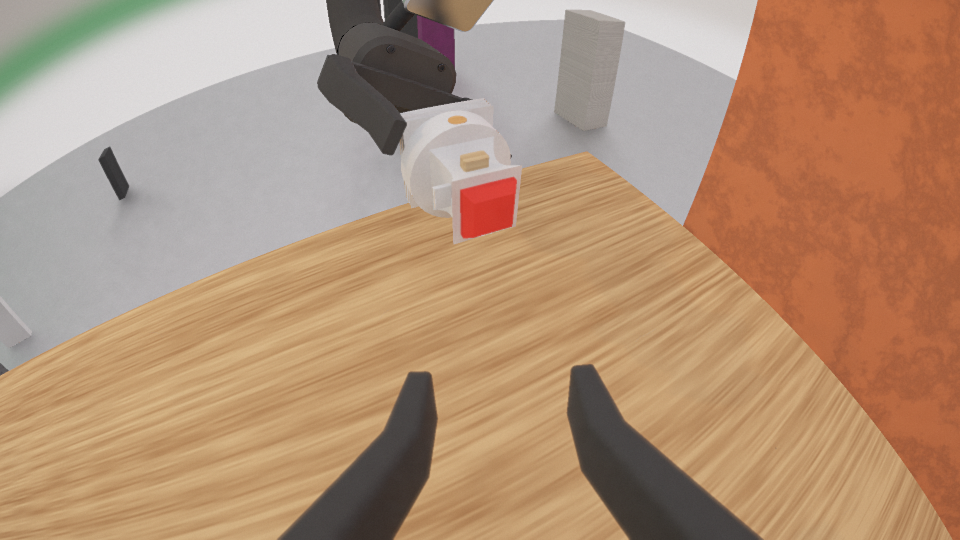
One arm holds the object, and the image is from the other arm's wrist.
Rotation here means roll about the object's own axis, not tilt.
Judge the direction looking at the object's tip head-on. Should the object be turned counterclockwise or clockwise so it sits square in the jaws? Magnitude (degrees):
clockwise, 29°
